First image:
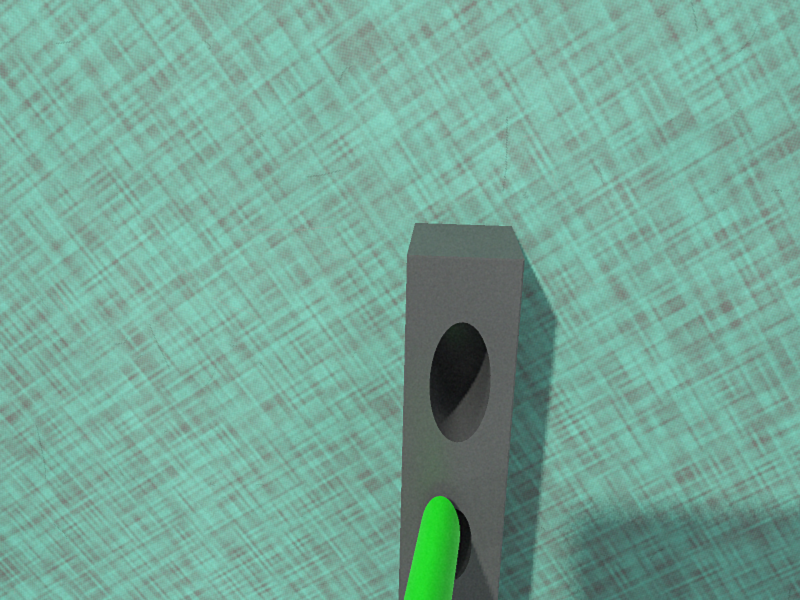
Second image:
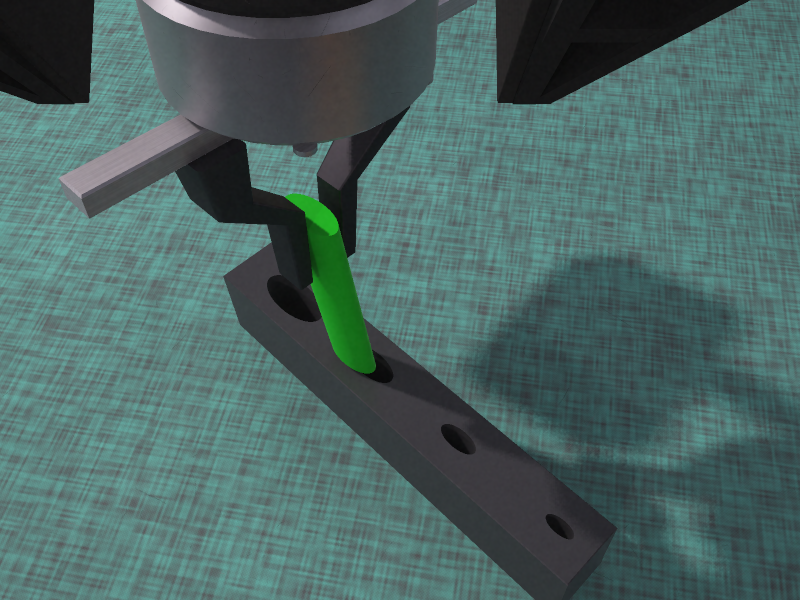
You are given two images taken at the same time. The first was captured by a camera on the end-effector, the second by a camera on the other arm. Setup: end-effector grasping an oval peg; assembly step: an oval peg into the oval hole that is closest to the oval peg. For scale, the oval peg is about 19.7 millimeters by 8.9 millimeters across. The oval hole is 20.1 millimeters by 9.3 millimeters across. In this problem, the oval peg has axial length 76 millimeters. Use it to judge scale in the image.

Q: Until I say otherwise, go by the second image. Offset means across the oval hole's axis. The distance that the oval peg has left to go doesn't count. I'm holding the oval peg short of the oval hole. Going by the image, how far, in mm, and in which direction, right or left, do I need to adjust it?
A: 5 mm, right

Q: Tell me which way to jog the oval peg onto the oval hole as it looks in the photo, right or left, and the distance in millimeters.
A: Right, 5 millimeters

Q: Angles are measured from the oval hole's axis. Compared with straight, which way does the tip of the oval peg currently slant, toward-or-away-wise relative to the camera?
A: Away from the camera

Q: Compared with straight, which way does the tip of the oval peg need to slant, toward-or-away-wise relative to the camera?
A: Toward the camera

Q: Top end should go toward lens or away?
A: away

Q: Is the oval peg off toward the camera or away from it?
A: away

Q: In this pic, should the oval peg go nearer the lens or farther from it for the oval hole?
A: Nearer

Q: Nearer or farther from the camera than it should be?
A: farther

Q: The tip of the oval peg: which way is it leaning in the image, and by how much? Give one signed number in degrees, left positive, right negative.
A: -4°
